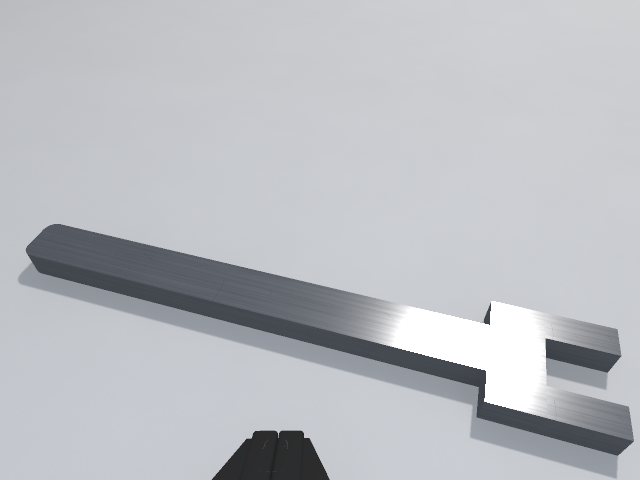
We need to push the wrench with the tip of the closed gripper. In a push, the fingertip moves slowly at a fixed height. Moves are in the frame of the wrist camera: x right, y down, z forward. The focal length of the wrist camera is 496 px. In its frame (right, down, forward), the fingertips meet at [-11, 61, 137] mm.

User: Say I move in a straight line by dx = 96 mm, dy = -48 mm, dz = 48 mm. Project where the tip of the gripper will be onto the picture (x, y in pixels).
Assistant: [546, 274]

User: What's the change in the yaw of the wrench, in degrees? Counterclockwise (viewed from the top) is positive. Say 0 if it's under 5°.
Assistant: 27

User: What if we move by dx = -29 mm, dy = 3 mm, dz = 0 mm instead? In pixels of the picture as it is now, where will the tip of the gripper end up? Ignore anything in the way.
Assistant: [174, 472]

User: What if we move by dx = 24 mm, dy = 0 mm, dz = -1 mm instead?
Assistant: [364, 463]

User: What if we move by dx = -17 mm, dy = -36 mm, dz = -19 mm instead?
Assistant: [201, 345]

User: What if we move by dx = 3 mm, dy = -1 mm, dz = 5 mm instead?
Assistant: [290, 450]
